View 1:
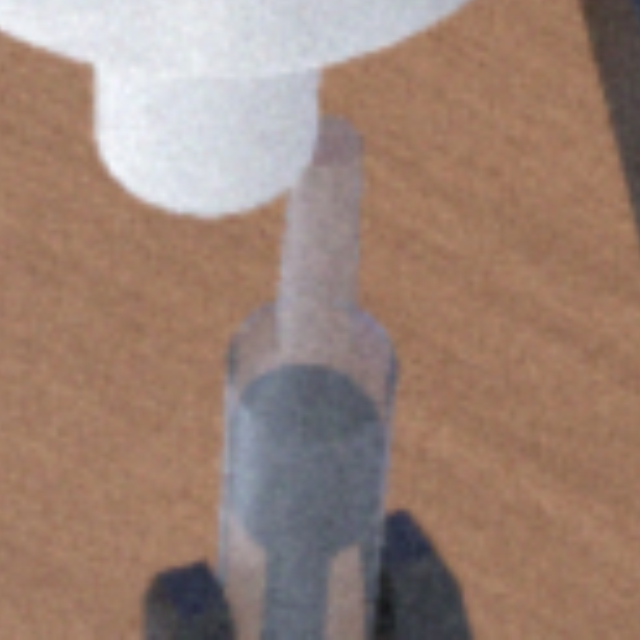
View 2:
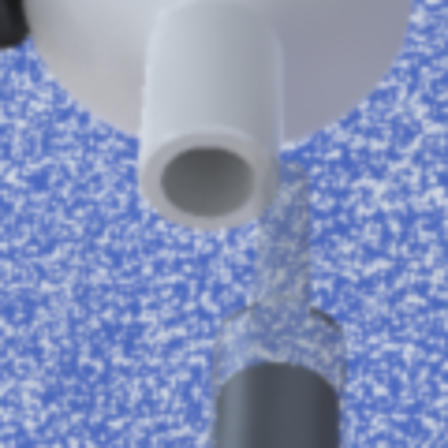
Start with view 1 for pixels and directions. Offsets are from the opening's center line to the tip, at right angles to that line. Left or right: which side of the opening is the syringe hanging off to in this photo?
right
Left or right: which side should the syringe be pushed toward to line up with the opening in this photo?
left
